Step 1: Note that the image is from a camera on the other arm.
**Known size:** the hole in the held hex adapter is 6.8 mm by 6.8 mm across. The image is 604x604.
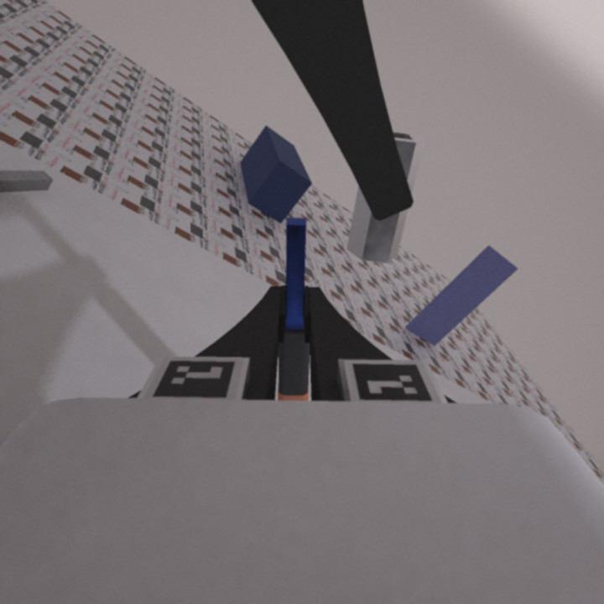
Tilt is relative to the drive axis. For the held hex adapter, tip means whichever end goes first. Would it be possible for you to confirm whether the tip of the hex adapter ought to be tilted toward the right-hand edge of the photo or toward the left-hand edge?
It ought to be tilted toward the right-hand edge.
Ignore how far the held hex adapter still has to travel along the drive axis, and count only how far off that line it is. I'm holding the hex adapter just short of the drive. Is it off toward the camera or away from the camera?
It's off toward the camera.
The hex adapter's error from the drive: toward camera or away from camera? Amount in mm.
Toward camera, 23 mm.
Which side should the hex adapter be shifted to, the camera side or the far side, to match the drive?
The far side, 23 mm.
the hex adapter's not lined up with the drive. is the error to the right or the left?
to the right
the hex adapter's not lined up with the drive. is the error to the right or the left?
to the right
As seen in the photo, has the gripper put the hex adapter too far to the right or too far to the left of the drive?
It has put it too far to the right.
